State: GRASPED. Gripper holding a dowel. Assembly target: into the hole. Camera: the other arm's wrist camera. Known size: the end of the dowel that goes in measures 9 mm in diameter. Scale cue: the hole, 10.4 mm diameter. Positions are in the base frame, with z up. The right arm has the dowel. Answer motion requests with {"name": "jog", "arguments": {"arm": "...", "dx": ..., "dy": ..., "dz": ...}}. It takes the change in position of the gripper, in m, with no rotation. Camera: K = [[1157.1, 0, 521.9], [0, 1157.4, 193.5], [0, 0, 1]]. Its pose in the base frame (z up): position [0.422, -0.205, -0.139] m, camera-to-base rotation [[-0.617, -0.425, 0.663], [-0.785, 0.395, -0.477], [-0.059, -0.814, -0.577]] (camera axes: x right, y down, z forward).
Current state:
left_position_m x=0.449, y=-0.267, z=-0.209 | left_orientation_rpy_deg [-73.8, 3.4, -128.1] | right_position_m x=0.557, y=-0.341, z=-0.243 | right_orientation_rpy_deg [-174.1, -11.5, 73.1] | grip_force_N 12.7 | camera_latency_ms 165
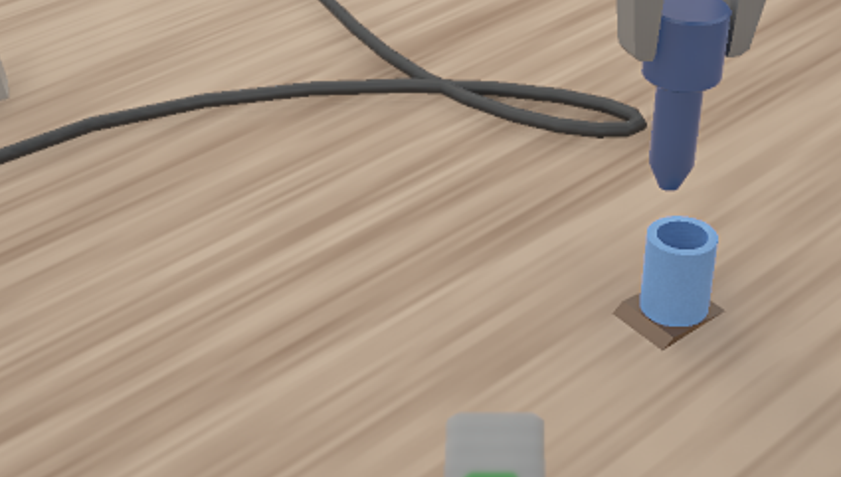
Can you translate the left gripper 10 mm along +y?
{"name": "jog", "arguments": {"arm": "left", "dx": 0.000, "dy": 0.010, "dz": 0.000}}
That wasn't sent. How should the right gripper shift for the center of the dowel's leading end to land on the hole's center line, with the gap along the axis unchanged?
{"name": "jog", "arguments": {"arm": "right", "dx": -0.006, "dy": 0.001, "dz": 0.000}}
